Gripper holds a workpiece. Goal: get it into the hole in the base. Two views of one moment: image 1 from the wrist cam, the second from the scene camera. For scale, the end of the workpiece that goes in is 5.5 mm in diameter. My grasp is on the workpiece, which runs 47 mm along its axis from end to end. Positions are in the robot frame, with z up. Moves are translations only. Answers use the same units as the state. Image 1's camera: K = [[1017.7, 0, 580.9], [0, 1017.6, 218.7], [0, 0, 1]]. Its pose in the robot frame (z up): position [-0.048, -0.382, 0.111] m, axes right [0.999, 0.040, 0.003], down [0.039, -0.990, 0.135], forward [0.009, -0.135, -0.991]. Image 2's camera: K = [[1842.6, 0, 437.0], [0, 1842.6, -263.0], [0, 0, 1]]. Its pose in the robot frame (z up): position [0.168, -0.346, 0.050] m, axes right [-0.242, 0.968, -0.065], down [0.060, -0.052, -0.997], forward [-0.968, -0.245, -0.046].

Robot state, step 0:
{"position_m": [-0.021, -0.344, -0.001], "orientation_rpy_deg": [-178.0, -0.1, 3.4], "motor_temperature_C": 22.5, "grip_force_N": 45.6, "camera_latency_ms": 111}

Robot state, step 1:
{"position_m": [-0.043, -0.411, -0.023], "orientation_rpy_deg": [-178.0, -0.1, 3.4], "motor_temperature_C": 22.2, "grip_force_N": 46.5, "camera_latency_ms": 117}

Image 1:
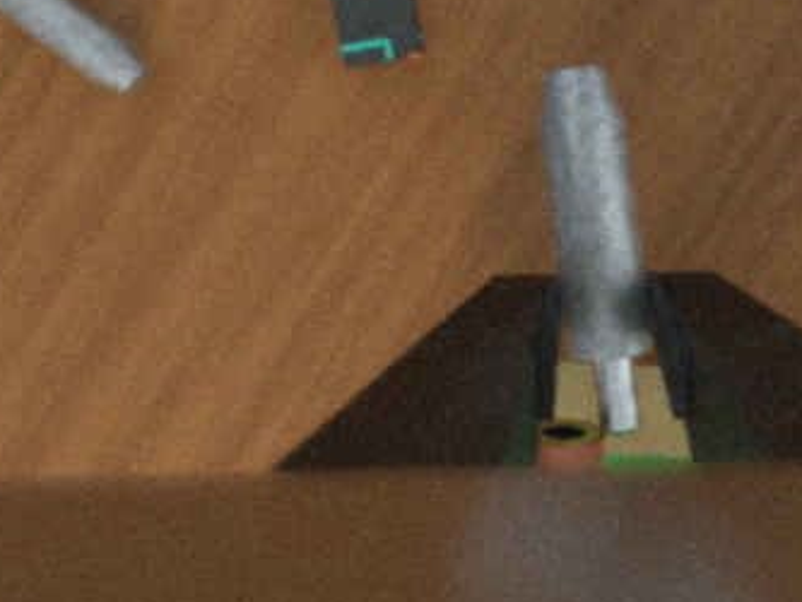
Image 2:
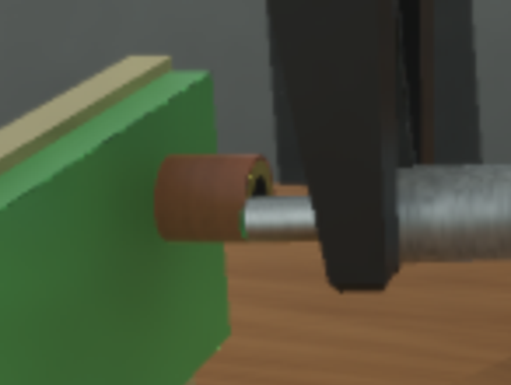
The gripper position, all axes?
[-0.043, -0.411, -0.023]
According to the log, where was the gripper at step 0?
[-0.021, -0.344, -0.001]
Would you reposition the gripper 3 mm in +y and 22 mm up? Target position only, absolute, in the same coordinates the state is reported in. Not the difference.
[-0.043, -0.408, -0.001]
